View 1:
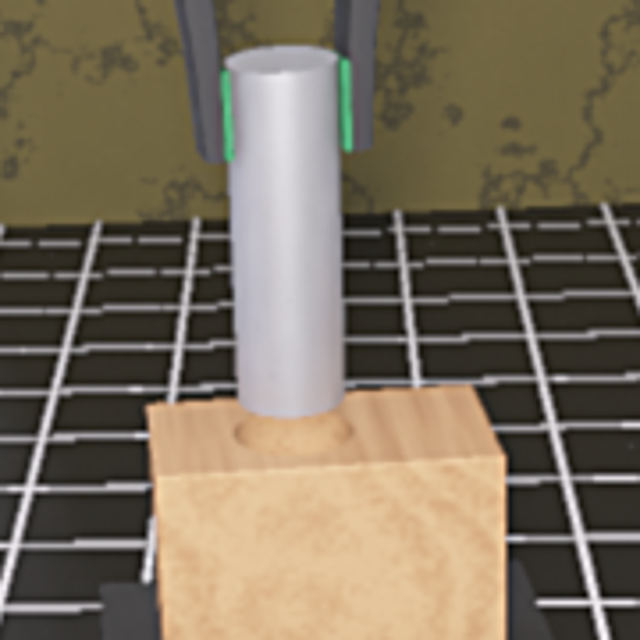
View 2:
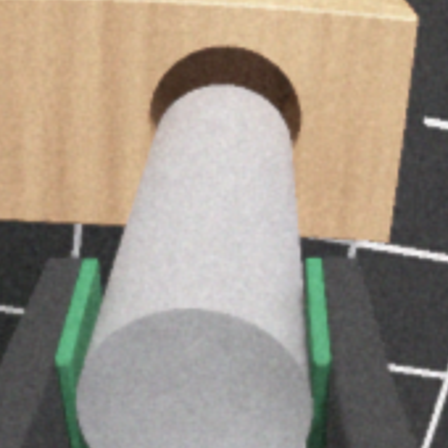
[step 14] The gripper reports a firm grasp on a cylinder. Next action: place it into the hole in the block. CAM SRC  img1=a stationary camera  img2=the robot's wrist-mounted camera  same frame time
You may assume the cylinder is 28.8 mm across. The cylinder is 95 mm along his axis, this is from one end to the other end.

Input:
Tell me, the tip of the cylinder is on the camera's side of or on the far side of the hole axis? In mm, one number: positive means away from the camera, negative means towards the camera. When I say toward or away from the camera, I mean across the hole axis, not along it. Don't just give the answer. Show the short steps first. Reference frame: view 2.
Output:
View 2: tip at [222, 151], hole at [224, 119]
View 1: tip at [290, 397], hole at [293, 431]
Let g be the gap along the axis, d the offset away from view 2's camera, and s the offset to the right in view 2
s ≈ 0.3 mm
In view 2 it looks 6.8 mm out along the axis: 0.3 g + 0.95 d = 6.8
In view 1 it looks 9.5 mm out along the axis: 0.92 g + 0.39 d - 0.01 s = 9.5
Solving: g = 8.4 mm, d = 4.5 mm
=> +4.5
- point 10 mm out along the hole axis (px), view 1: [292, 398]
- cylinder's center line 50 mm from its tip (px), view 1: [285, 223]
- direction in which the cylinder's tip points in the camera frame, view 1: [0.09, 0.92, 0.38]
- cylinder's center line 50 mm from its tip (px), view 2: [210, 254]
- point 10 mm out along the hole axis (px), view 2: [223, 133]
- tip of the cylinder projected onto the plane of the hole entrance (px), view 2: [223, 138]
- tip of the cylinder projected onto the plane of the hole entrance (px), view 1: [291, 425]
